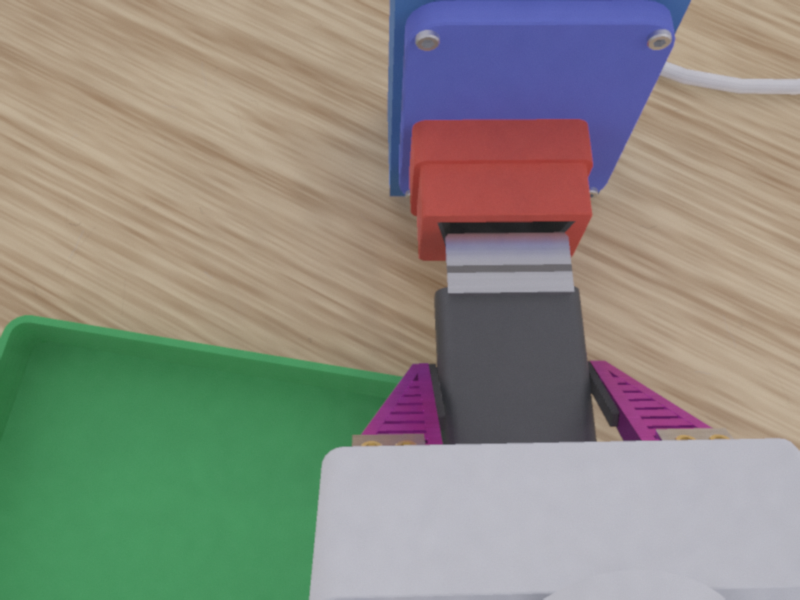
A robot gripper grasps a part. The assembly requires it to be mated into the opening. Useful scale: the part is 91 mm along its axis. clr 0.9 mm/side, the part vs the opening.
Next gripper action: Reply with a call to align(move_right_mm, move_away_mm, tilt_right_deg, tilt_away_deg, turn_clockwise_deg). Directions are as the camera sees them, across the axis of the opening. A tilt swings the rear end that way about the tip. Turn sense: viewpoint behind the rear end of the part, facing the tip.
align(0.0, 0.0, 0, 0, 0)
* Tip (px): (502, 246)
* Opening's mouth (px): (501, 238)
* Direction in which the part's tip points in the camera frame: [-0.03, -0.92, 0.39]
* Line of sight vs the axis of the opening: 64°
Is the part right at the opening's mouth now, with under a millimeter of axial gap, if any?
No
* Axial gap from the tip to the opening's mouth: 3 mm
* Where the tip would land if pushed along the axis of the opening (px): (501, 238)
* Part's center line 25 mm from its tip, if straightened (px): (508, 323)
